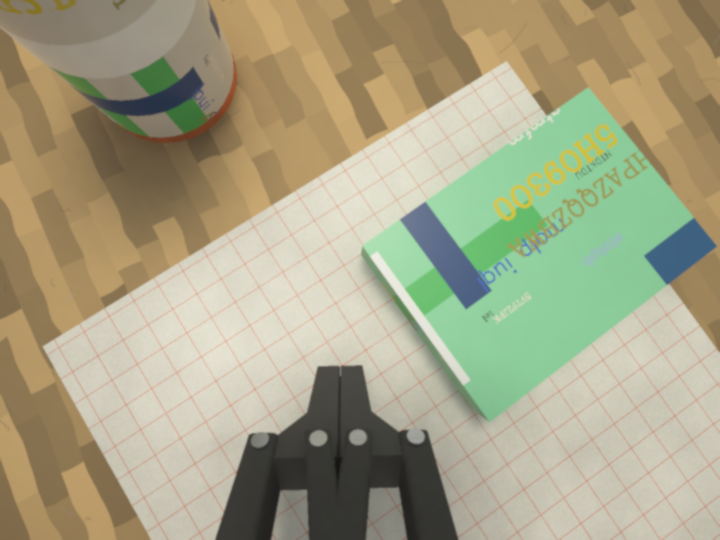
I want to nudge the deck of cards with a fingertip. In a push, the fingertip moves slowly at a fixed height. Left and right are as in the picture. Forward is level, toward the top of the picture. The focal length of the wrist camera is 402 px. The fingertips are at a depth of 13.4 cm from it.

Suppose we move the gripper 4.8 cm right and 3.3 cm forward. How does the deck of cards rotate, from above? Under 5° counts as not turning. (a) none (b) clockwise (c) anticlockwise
a

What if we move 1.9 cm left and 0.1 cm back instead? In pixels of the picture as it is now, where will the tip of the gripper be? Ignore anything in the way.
(284, 383)

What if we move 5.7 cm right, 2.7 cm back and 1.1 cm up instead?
(528, 478)

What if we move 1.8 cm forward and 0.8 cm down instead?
(341, 325)
